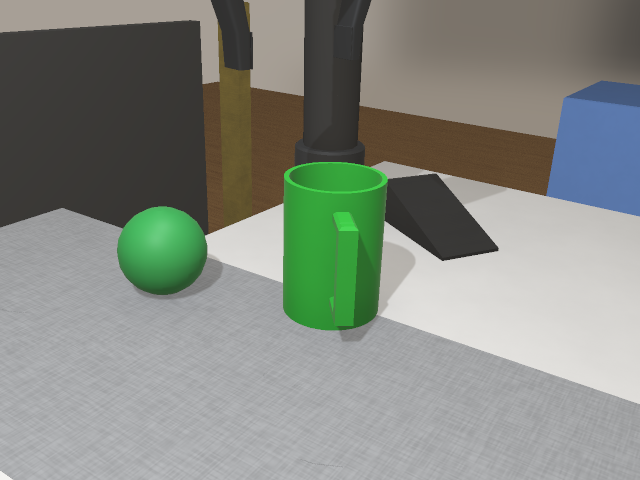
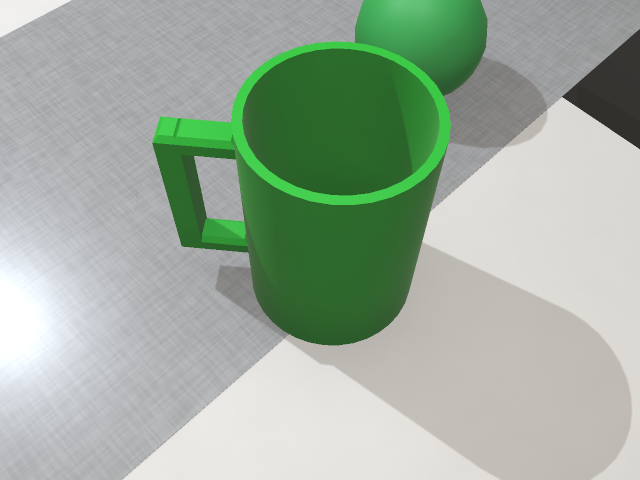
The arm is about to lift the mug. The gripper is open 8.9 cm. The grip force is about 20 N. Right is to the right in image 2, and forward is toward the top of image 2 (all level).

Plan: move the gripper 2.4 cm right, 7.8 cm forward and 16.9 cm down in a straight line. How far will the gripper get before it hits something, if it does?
About 11.4 cm
